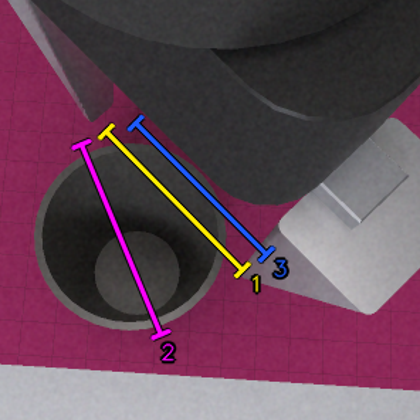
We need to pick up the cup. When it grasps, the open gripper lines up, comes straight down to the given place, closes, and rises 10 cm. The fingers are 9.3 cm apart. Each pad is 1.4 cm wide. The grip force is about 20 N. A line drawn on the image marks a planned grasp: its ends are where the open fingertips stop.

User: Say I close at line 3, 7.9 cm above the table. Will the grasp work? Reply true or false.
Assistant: false
